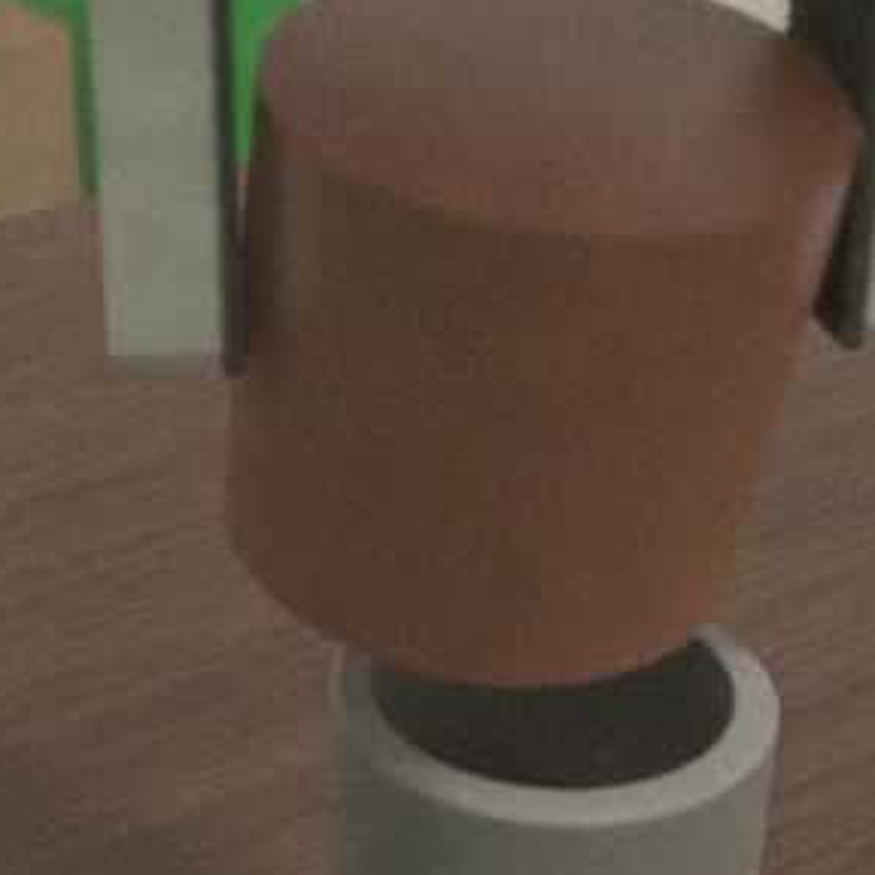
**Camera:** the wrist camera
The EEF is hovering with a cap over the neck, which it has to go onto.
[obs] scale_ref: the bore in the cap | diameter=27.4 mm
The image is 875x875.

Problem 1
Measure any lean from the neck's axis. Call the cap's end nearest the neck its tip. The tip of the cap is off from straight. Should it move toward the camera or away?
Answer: toward
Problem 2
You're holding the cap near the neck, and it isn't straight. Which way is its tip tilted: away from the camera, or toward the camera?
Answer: away
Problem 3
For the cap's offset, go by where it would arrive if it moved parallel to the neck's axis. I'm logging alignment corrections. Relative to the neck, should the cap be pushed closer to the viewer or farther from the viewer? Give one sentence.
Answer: It should be pushed closer to the viewer.
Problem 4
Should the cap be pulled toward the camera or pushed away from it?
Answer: pulled
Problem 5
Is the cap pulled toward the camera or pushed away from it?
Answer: pushed
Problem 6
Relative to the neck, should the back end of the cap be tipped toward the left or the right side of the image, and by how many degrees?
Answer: Toward the left side, 6.6 degrees
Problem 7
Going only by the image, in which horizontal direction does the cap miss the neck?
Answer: Leftward
